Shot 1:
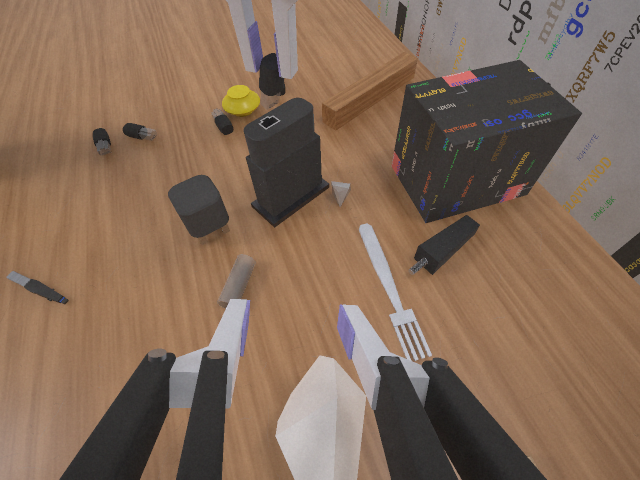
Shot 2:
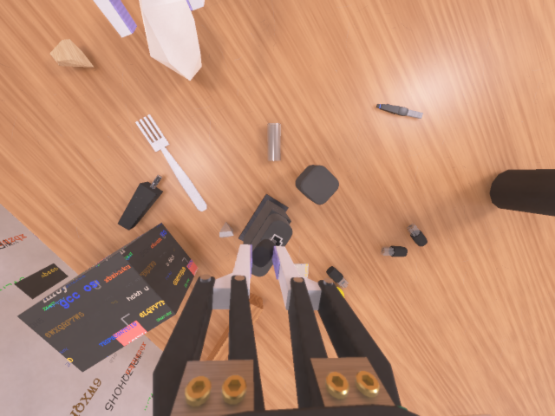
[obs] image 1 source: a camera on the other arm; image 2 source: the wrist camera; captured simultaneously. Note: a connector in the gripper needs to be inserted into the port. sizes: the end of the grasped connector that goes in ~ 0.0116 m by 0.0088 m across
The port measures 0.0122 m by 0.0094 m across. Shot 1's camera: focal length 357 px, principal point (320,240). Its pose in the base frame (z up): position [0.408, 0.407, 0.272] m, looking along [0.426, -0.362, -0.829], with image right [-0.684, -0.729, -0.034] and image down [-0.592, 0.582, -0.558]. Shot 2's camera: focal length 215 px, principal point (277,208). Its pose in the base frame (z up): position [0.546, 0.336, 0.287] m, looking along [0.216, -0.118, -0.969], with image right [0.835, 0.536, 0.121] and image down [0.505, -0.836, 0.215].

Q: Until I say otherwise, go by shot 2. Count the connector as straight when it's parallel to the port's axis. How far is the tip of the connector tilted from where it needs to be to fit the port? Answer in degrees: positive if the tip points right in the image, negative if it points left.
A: +12°
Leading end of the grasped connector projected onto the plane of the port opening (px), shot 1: (274,129)
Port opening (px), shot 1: (269,122)
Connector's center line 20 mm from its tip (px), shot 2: (265,250)
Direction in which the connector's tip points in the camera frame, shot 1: [-0.18, 0.35, 0.92]
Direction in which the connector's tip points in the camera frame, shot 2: [0.14, -0.05, 0.99]
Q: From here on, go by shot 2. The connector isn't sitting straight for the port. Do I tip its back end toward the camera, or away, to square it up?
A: Away
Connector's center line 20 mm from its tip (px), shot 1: (271,81)
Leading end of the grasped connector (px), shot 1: (270,103)
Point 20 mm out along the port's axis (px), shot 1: (265,99)
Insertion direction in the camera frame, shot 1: [0.03, 0.56, 0.83]
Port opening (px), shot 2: (274,242)
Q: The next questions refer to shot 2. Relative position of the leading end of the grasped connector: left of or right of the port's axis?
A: Left
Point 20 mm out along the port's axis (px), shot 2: (277,251)
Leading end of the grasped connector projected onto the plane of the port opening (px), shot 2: (267,235)
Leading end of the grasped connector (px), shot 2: (269,244)
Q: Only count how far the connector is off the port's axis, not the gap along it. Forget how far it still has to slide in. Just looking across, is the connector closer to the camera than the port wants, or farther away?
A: closer
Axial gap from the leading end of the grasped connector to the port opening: 22.4 mm
